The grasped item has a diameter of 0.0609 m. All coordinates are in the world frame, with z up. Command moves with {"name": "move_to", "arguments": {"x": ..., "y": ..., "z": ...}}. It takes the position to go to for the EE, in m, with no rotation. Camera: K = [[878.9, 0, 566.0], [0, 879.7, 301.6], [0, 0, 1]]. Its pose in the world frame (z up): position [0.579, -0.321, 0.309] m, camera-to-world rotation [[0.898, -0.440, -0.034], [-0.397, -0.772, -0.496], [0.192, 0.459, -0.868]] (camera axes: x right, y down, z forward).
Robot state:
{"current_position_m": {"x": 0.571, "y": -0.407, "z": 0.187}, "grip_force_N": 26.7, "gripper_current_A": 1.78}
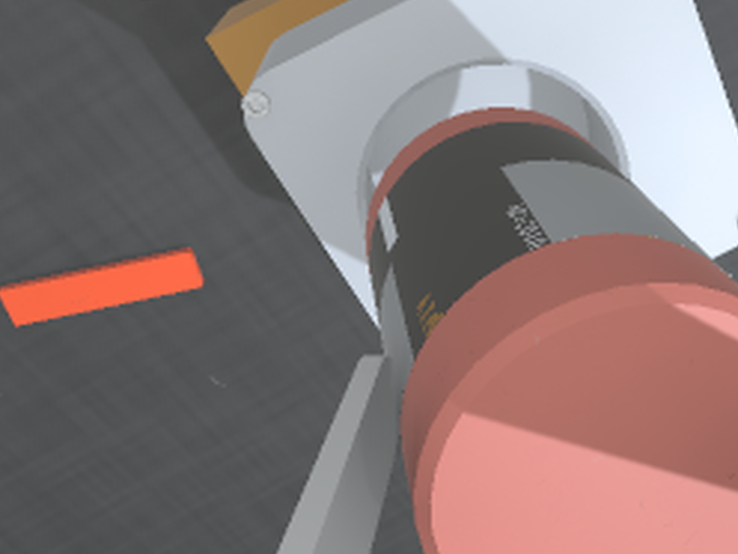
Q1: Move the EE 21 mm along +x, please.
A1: {"name": "move_to", "arguments": {"x": 0.592, "y": -0.407, "z": 0.187}}
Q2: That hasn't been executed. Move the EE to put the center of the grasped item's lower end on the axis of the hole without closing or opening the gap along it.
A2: {"name": "move_to", "arguments": {"x": 0.574, "y": -0.408, "z": 0.187}}
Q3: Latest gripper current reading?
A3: 1.78 A
